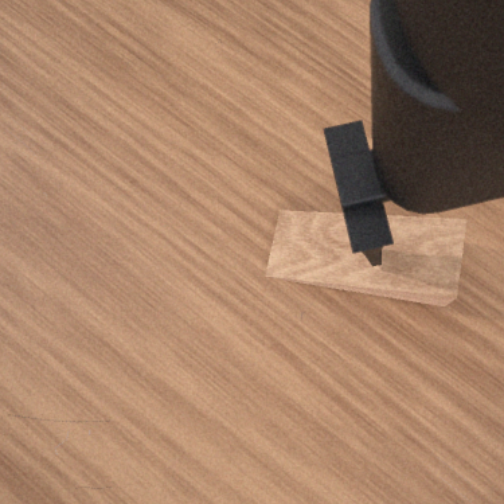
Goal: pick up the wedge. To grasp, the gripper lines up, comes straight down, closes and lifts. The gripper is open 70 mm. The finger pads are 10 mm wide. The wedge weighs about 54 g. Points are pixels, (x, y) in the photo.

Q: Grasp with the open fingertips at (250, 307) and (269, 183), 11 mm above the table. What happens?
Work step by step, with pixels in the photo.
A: Way in: clear.
Between the pads: nothing. They close 8 mm short of it.
Answer: The fingers miss it, and close on air.
